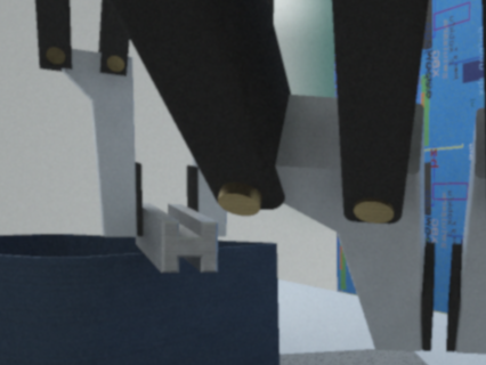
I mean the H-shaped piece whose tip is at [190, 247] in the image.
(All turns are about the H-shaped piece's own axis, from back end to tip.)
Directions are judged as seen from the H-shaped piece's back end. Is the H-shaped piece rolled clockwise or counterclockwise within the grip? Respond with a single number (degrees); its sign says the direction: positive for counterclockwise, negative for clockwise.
+1.0
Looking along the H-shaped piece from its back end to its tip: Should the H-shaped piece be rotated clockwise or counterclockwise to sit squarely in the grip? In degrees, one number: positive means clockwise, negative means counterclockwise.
+1.0
